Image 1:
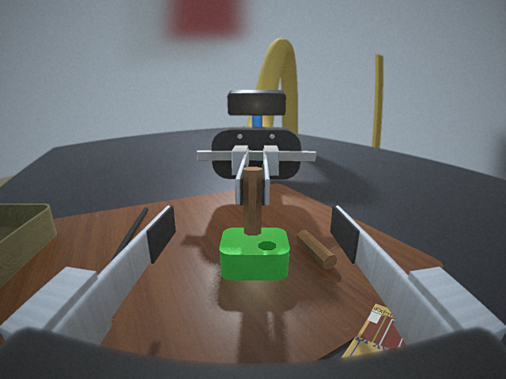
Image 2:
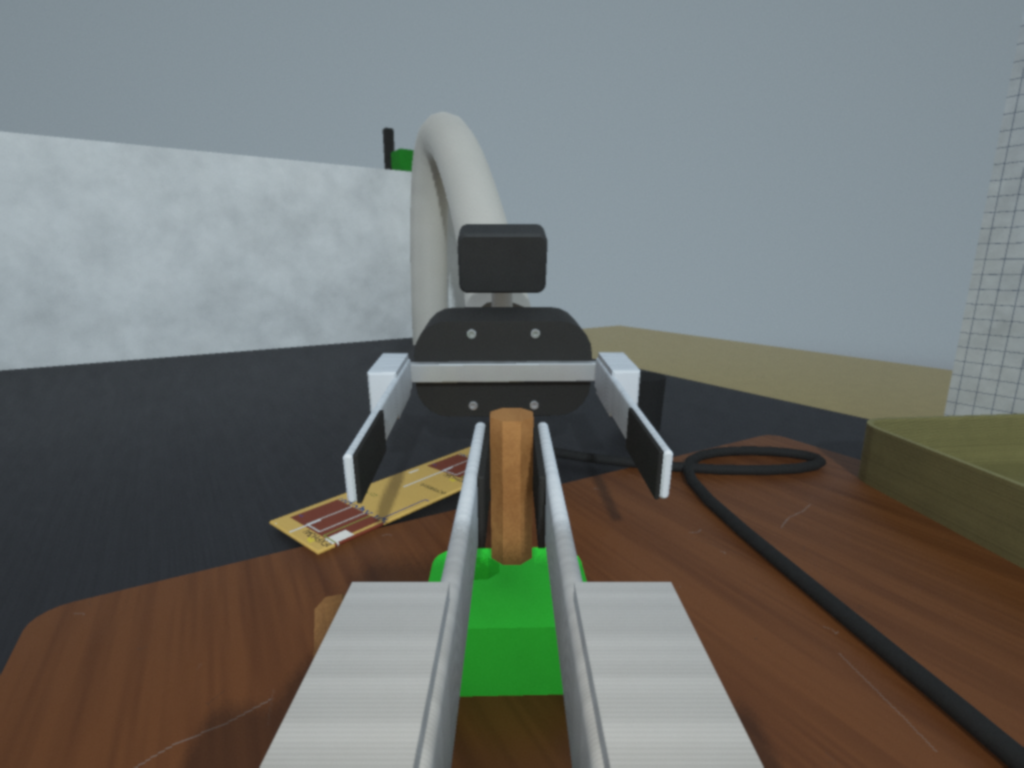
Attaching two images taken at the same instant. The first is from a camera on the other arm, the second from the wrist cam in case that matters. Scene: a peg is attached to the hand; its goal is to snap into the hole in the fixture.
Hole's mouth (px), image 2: [479, 568]
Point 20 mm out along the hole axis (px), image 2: [478, 508]

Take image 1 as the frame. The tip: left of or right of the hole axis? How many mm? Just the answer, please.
Left, 9.9 mm

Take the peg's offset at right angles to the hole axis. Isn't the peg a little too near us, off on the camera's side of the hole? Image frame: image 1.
No
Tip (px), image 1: [252, 231]
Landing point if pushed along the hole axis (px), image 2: [511, 577]
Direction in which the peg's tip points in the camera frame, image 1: [0.00, 0.96, 0.27]
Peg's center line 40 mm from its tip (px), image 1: [252, 173]
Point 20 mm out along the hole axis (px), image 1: [267, 218]
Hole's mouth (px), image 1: [267, 245]
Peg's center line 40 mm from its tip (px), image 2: [511, 425]
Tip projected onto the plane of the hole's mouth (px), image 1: [252, 242]
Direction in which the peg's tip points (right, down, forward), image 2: [0.00, 0.96, 0.27]

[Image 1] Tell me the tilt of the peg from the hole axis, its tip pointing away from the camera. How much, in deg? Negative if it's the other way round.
-2

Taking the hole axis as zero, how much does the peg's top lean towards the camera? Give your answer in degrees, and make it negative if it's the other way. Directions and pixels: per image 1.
-2
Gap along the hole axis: 7.9 mm
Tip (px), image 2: [511, 553]
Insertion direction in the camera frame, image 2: [0.00, 0.97, 0.23]

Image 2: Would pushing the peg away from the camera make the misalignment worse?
No

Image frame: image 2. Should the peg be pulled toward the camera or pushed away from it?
pushed
